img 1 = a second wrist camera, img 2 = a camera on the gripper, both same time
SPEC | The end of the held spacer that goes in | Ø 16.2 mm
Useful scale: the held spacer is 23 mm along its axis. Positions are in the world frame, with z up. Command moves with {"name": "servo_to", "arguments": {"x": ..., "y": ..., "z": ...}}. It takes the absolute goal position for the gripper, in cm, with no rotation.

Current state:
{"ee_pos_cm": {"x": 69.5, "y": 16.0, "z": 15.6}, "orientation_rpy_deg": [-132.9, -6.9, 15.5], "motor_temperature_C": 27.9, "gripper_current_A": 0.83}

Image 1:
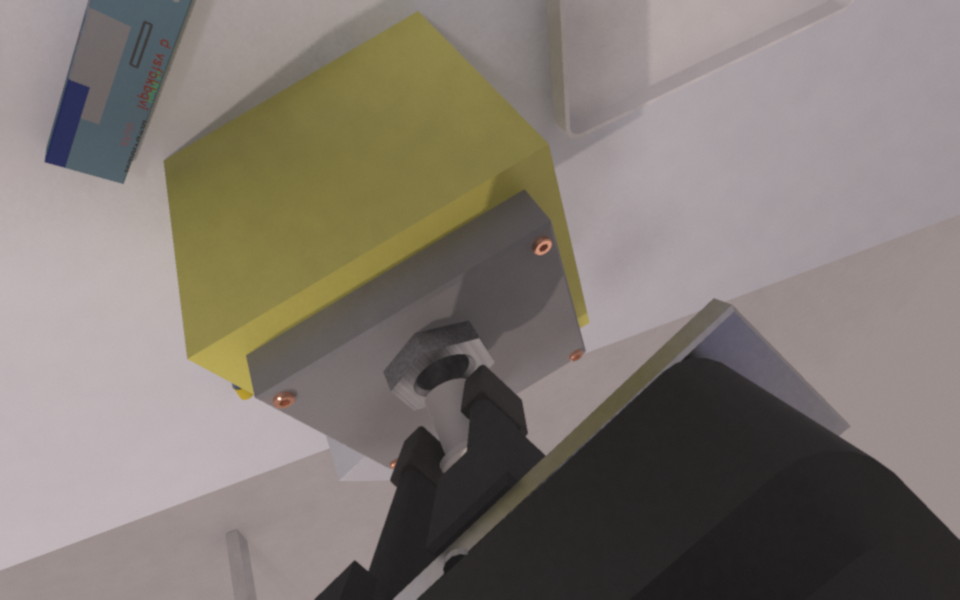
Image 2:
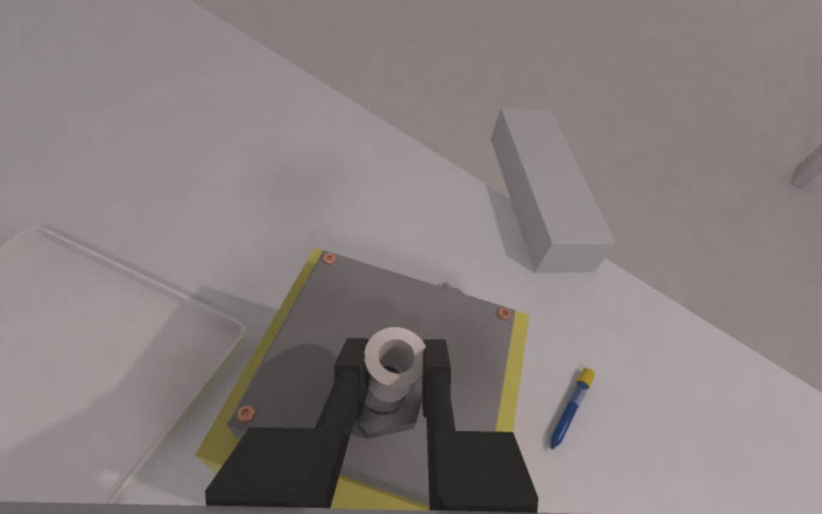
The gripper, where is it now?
{"x": 69.5, "y": 16.0, "z": 15.6}
